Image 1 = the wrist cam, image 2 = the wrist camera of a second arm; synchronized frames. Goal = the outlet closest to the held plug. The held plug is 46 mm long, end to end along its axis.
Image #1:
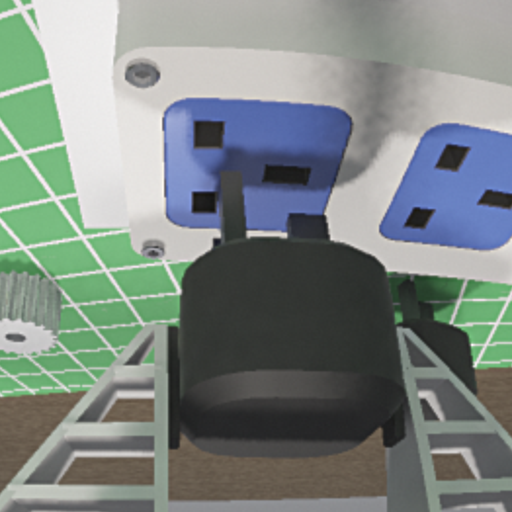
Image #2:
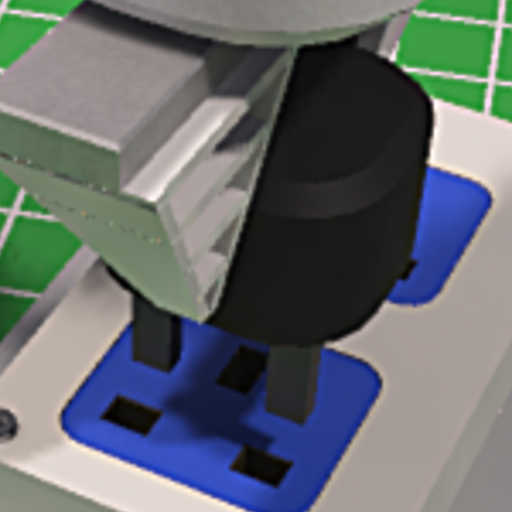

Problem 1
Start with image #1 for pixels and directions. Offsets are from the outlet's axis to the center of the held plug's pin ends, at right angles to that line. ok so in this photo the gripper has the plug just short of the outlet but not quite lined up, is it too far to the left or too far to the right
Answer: too far to the right

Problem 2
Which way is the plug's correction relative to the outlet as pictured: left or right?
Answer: Left

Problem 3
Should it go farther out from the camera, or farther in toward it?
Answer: Farther in toward the camera, 3.0 mm.

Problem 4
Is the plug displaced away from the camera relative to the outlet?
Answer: Yes

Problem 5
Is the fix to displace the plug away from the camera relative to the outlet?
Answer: No
